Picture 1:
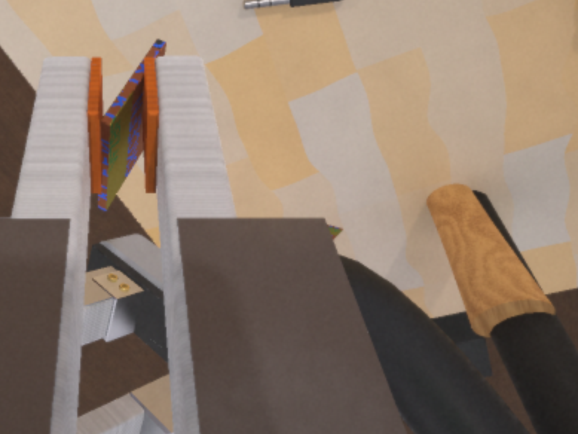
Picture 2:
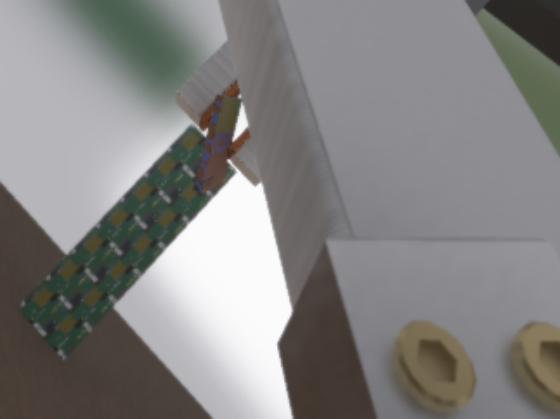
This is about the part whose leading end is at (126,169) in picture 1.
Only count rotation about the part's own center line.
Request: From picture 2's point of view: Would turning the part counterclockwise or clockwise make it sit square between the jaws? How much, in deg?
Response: clockwise, 28°

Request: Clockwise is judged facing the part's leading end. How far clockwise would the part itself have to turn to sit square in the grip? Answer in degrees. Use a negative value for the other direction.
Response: 28

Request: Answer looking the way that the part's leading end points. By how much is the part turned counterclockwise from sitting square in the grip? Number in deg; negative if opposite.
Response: -28
